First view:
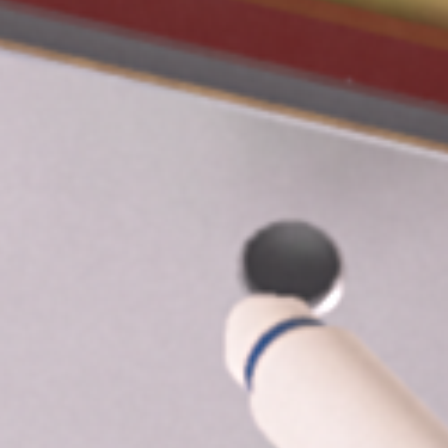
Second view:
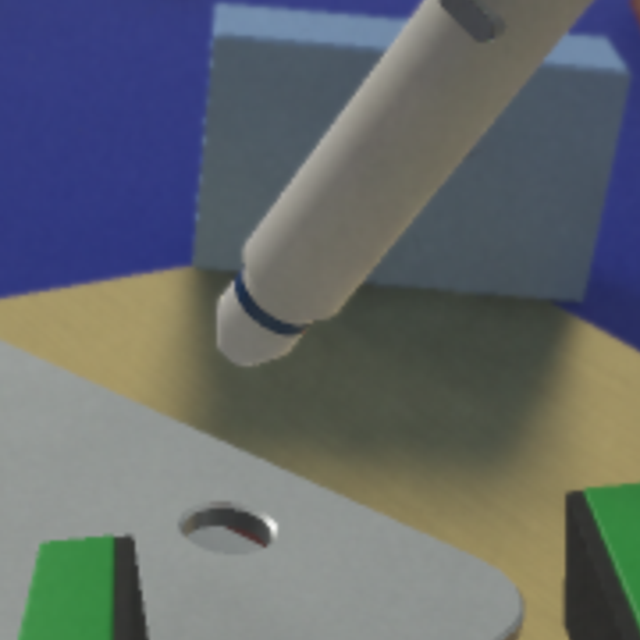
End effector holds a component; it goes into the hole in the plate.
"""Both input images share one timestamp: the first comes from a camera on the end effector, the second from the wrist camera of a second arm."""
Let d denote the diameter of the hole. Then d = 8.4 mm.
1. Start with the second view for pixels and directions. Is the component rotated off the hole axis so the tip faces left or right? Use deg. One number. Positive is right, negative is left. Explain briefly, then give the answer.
Tip at (237, 347)
30 mm back along its center line: (421, 110)
If it were straight, that would be at (273, 19)
The difference has a component of 154.4 px right
At about 12.46 px/mm, that's 154.4 / 12.46 = 12.4 mm
Its rear end leans asin(12.4 / 30) = 24° that way, so its tip points left
Answer: -24
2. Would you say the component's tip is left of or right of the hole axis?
left
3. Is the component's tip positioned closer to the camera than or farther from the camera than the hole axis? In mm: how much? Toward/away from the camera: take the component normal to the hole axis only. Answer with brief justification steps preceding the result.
The second view: tip at (237, 347), hole at (228, 527)
The first view: tip at (252, 321), hole at (291, 271)
Let g be the gap along the axis, d the offset away from the second view's camera, and s the offset to the right in the second view
s ≈ -1.0 mm
In the second view it looks 16.3 mm out along the axis: 0.85 g + 0.52 d = 16.3
In the first view it looks 4.1 mm out along the axis: 0.41 g - 0.81 d - 0.41 s = 4.1
Solving: g = 16.8 mm, d = 3.9 mm
Answer: 3.9 mm farther
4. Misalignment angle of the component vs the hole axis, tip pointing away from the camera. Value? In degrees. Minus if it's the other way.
17
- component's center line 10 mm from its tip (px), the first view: (311, 384)
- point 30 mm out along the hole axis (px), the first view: (274, 439)
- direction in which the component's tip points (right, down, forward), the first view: [-0.49, -0.54, 0.69]
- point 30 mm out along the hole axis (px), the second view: (262, 227)
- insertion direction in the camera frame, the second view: [-0.08, 0.88, 0.48]
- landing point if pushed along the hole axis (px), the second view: (220, 505)
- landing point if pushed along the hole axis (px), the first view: (263, 235)
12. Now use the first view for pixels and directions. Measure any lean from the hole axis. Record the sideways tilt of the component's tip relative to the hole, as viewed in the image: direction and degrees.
Left, 29°
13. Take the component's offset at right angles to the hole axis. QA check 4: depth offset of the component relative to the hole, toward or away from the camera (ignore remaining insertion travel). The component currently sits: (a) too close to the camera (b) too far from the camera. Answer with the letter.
a
